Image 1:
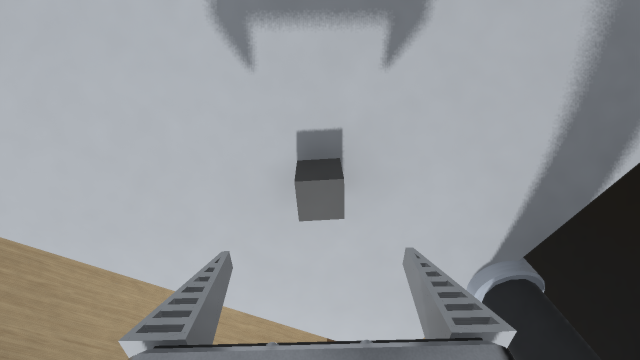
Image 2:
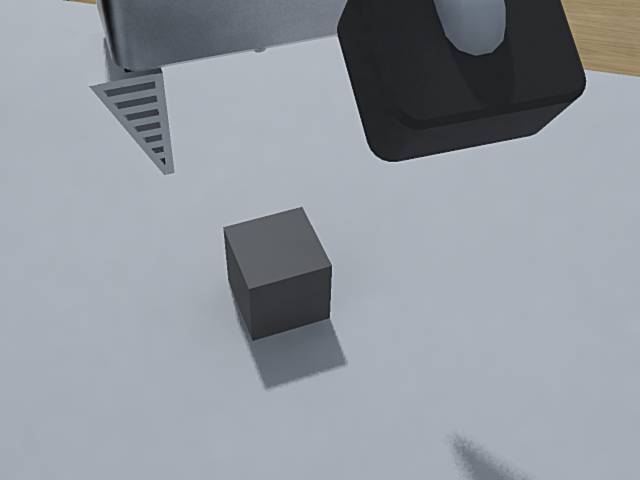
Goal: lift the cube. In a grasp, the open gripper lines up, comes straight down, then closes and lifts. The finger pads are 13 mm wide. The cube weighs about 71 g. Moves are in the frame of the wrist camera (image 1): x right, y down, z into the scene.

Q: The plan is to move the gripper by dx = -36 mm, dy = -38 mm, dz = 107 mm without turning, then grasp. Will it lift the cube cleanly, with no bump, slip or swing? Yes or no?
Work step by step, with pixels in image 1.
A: Open fingertips: (230, 188) and (334, 186)
Their height above the table: 16 mm
Way in: a finger hits the cube at (340, 207).
Answer: No

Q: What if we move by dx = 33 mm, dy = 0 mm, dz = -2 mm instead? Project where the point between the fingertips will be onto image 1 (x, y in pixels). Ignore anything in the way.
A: (373, 258)

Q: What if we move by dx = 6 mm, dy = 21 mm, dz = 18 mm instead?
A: (326, 282)

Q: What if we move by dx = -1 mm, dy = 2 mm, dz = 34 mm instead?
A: (316, 246)

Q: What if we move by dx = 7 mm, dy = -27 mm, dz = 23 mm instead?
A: (328, 207)

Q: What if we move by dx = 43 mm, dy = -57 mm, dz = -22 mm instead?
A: (402, 157)

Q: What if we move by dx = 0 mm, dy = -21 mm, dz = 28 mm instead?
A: (318, 215)

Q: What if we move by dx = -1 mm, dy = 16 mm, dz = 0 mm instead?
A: (315, 284)

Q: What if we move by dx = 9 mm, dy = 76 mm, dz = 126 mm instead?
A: (327, 295)
